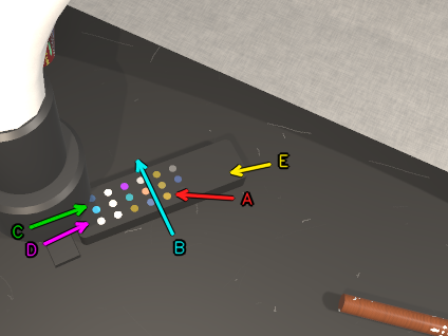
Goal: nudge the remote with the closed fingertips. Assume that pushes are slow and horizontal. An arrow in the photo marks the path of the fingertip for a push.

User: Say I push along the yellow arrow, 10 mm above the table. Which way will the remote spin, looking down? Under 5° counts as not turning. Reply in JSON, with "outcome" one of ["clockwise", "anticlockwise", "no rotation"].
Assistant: {"outcome": "no rotation"}
